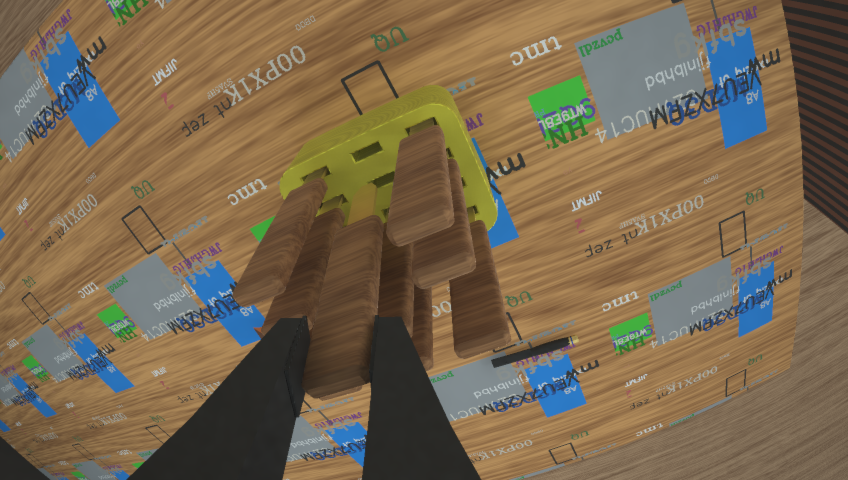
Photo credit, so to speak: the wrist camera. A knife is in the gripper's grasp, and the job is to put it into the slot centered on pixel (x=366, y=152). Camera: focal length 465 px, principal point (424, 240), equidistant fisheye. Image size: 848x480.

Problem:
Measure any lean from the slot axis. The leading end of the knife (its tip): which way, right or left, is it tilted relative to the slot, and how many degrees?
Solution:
Left, 2°

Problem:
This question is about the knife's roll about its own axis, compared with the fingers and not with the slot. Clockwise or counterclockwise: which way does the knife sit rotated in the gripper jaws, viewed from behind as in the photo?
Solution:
Counterclockwise

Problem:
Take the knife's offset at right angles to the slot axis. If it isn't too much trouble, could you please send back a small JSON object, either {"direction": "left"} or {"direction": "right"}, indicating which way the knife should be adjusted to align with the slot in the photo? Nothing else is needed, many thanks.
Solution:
{"direction": "left"}

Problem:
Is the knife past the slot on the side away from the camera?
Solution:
Yes
